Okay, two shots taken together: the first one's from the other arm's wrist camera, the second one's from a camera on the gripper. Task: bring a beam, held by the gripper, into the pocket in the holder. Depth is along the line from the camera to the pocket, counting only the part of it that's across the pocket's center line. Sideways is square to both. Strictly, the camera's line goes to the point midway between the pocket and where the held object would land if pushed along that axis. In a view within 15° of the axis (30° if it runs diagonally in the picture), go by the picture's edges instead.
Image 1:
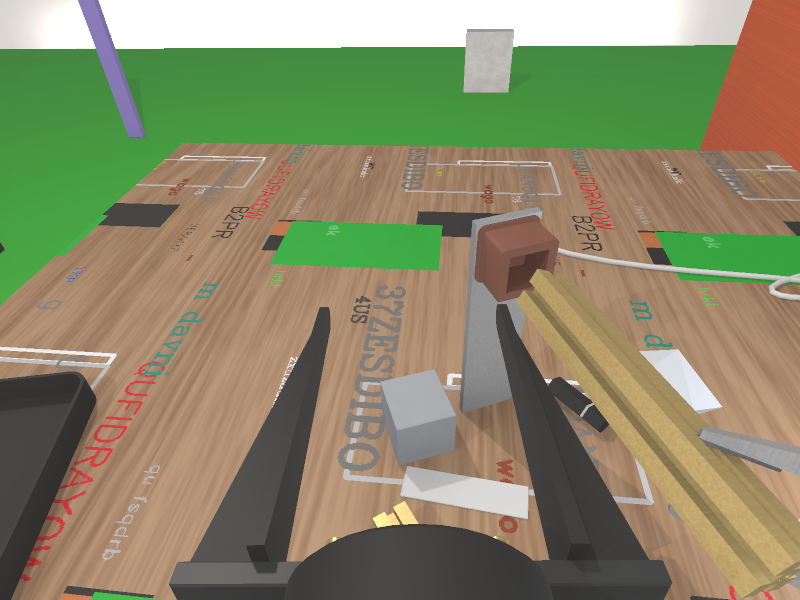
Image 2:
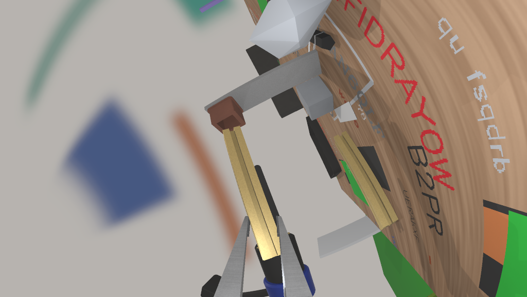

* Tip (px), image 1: (541, 288)
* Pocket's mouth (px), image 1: (527, 271)
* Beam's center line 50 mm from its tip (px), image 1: (602, 360)
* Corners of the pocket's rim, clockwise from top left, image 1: (510, 258), (549, 249), (543, 284), (505, 293)
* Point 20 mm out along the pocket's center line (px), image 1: (548, 294)
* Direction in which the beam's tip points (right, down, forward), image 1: [-0.30, -0.61, 0.73]
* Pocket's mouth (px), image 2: (229, 123)
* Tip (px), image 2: (231, 133)
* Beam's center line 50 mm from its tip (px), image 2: (243, 171)
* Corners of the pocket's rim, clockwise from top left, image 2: (216, 123), (232, 114), (241, 123), (225, 132)
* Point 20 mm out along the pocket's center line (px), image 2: (232, 136)
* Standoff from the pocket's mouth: 0.0146 m
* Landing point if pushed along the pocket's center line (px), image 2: (229, 123)
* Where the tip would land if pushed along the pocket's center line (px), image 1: (526, 272)

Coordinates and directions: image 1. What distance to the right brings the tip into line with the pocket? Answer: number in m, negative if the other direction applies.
0.0004

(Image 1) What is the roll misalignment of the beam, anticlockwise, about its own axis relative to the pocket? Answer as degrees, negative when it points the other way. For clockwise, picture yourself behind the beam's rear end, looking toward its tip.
-25

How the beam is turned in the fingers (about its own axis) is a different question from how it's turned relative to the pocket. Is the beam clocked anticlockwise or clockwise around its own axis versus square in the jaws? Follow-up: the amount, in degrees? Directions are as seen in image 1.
Clockwise, 3°

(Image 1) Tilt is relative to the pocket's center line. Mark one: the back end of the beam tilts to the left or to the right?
left
